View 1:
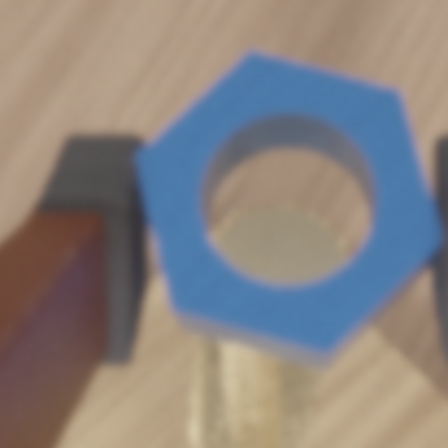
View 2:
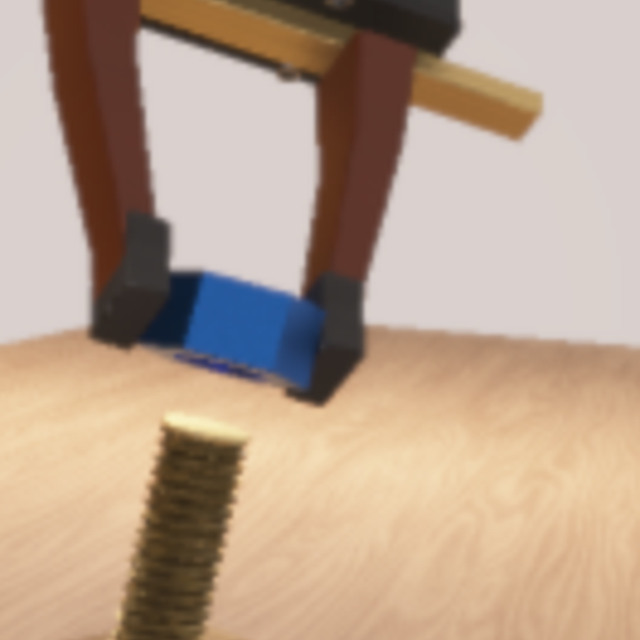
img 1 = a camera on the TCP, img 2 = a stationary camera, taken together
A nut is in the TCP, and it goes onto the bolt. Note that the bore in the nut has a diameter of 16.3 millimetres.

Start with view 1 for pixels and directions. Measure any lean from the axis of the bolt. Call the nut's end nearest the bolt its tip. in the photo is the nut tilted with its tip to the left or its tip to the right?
right
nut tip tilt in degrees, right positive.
3.2
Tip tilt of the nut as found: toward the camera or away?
As found, the tip is tilted 14.2° away from the camera.
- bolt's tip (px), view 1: (280, 269)
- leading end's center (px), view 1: (289, 227)
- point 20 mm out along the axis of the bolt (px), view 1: (299, 185)
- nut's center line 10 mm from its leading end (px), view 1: (288, 205)
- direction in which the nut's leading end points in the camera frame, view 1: [0.00, 0.32, 0.95]
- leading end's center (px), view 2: (221, 368)
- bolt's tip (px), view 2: (207, 427)
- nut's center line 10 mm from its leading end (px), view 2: (236, 310)
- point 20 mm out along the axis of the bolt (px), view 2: (234, 312)
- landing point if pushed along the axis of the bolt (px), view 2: (207, 427)
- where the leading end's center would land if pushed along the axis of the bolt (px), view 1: (280, 268)
